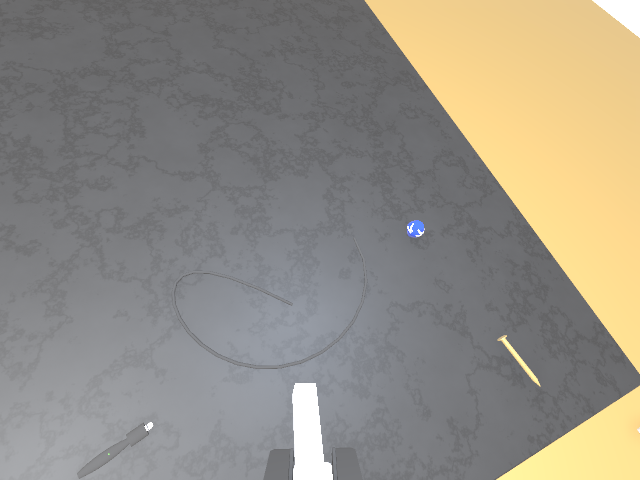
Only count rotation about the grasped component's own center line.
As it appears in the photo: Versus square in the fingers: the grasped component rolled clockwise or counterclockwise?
clockwise
